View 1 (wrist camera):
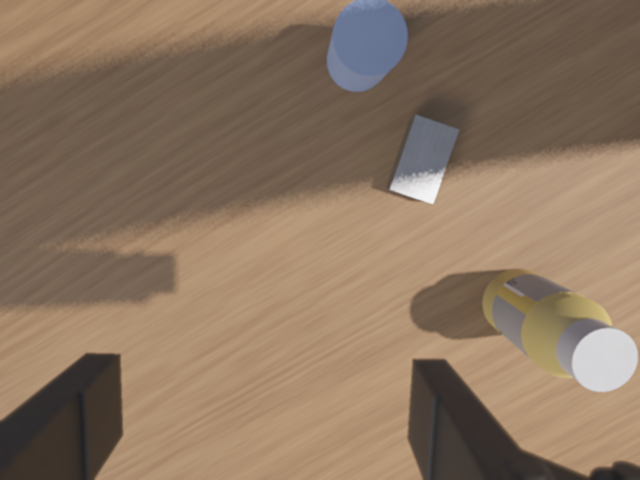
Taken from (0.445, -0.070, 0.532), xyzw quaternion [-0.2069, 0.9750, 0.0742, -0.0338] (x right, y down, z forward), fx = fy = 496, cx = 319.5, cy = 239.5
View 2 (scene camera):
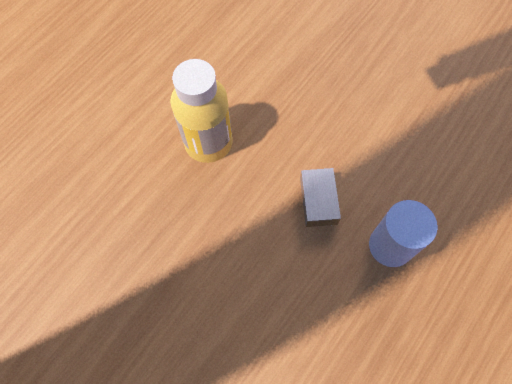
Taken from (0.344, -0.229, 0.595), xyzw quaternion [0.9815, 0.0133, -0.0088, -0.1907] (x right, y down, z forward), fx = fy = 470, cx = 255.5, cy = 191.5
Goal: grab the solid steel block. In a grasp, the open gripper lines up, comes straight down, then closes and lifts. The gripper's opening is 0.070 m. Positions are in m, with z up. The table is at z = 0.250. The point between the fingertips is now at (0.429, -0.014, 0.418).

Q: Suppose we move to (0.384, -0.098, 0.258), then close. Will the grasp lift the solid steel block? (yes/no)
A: yes
